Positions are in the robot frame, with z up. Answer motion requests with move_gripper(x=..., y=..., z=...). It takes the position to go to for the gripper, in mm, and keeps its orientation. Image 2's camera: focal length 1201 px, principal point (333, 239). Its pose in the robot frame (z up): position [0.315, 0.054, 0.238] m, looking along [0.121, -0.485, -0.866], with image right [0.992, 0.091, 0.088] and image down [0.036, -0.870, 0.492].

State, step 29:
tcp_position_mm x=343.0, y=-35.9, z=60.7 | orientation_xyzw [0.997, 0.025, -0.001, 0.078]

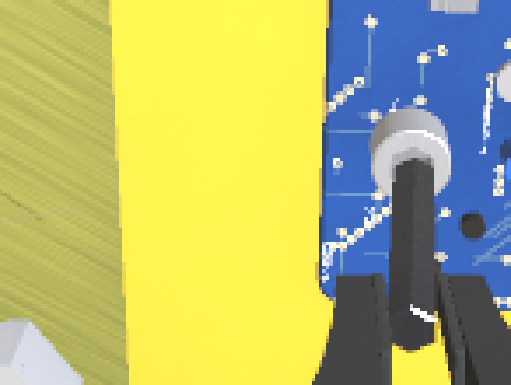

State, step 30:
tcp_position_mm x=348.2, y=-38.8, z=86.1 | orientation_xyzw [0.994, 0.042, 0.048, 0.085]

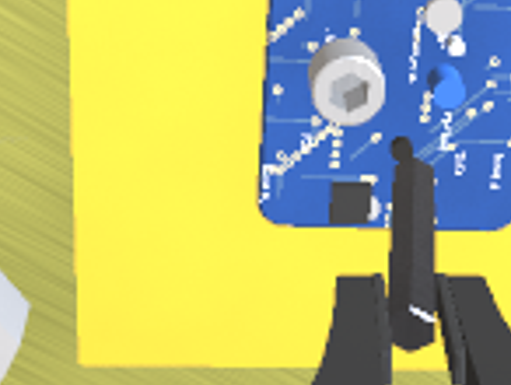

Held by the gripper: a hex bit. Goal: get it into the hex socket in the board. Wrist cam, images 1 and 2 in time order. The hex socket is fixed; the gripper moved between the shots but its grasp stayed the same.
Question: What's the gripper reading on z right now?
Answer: 86.1 mm

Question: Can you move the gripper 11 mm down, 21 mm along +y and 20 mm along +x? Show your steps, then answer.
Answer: Now at x=348.2, y=-38.8, z=86.1
Move by x=20.0, y=21.0, z=-11.0
x: 348.2 + 20.0 = 368.2
y: -38.8 + 21.0 = -17.8
z: 86.1 - 11.0 = 75.1
Answer: move_gripper(x=368.2, y=-17.8, z=75.1)

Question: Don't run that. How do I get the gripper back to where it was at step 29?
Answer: move_gripper(x=343.0, y=-35.9, z=60.7)
